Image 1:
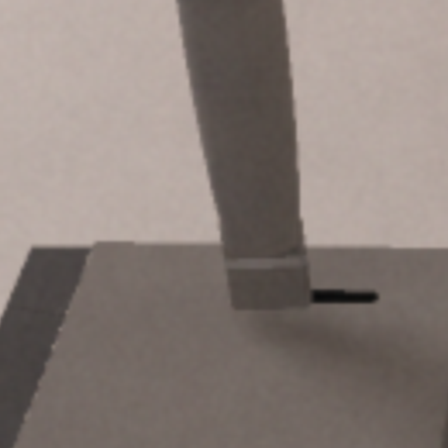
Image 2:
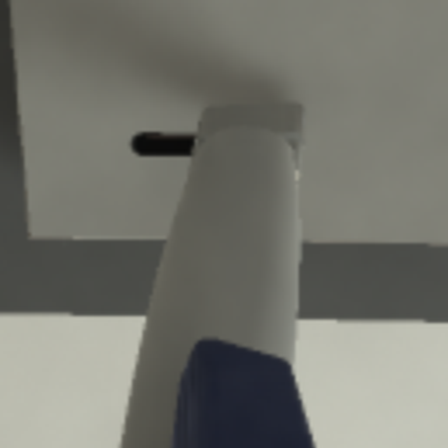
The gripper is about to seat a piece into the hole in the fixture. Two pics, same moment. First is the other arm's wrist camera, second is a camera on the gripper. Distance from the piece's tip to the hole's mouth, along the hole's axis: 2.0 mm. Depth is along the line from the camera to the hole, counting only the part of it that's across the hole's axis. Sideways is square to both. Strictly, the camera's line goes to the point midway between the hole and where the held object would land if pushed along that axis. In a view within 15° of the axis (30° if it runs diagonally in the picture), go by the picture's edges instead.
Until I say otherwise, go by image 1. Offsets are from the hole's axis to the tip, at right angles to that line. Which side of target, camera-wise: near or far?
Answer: Near.

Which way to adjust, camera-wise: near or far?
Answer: Far.

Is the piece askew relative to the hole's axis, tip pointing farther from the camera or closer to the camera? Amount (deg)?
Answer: 10° closer

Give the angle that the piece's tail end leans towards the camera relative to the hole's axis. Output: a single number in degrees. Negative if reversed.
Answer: -10
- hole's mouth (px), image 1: (335, 296)
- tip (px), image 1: (272, 306)
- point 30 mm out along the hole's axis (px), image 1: (313, 116)
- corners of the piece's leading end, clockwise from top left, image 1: (235, 303), (311, 301), (309, 308), (232, 310)
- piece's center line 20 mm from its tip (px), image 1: (253, 172)
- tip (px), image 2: (253, 111)
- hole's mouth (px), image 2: (185, 144)
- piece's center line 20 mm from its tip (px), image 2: (237, 217)
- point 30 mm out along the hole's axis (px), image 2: (132, 264)
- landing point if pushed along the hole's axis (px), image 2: (255, 105)
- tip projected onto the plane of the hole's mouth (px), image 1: (273, 317)

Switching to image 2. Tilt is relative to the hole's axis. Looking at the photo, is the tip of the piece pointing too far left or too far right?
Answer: It's pointing too far left.
